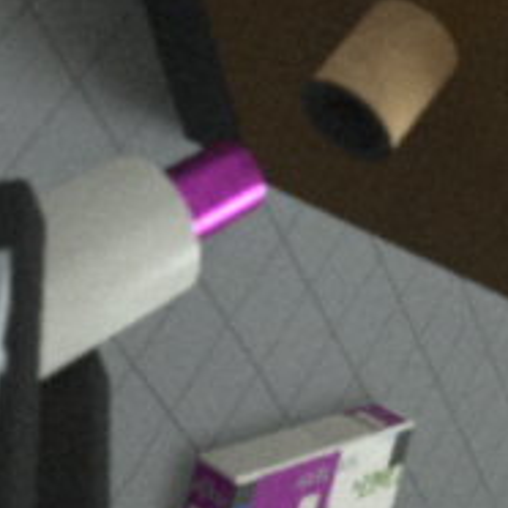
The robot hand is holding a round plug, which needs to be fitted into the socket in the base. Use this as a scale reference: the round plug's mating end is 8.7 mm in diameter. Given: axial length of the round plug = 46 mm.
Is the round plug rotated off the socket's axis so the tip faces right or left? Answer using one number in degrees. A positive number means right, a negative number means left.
16
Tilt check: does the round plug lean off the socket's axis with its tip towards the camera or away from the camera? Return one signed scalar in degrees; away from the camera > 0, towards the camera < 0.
11
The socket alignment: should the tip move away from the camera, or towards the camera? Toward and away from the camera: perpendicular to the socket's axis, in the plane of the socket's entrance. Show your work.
Tip at [243, 170], socket at [345, 121]
Gap along the axis ≈ 11.9 mm
Pushed straight in, it lands at [302, 100]
Its miss has a component of 12.6 px away from the camera
Scale that way ≈ 4.35 px/mm
Offset = 12.6 / 4.35 = 2.9 mm
So: towards
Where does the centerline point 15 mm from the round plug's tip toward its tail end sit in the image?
[143, 226]
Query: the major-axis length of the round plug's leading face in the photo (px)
55
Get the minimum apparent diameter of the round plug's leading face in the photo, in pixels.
31
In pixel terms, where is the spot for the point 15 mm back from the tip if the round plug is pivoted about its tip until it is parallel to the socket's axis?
[161, 267]
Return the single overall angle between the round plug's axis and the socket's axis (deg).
19
